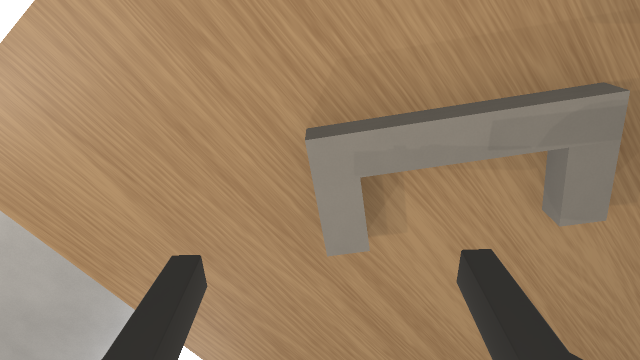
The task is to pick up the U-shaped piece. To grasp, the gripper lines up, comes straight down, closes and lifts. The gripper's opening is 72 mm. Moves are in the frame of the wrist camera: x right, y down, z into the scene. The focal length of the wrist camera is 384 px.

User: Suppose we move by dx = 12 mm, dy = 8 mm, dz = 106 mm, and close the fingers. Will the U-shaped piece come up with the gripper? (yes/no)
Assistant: yes

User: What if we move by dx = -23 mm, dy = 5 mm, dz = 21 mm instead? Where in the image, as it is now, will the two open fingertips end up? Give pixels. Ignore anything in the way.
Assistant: (153, 272) and (366, 268)

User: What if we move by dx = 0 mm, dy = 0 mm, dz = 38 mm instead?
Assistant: (234, 248) and (422, 244)

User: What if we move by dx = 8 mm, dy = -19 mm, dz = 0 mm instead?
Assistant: (234, 204) and (488, 198)
